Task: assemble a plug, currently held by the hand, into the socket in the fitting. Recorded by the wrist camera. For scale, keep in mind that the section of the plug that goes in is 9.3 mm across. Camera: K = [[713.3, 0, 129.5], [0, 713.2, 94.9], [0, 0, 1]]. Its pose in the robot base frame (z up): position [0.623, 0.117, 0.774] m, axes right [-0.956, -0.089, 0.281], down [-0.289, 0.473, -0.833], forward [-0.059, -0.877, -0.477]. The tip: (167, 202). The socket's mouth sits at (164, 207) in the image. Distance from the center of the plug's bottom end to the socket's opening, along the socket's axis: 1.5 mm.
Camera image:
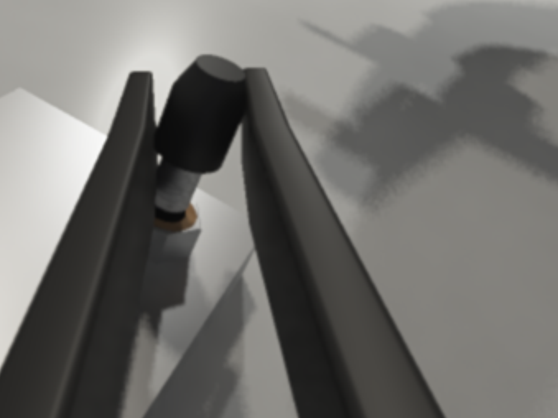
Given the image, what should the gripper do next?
It's lined up and straight, so guide it straight in.
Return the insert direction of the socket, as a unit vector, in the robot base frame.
[0.00, 0.00, -1.00]
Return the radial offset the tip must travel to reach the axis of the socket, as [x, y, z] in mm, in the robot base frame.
[0.0, 0.0, 0.0]
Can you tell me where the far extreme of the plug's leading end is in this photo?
(170, 194)
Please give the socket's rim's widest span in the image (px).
45 px
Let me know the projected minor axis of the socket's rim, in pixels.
26 px
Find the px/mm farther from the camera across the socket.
2.7
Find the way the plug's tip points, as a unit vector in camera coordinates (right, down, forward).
[-0.28, 0.84, 0.47]
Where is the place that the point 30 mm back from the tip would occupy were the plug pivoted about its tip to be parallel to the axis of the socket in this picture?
(213, 86)
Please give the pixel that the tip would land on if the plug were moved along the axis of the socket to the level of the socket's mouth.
(164, 207)
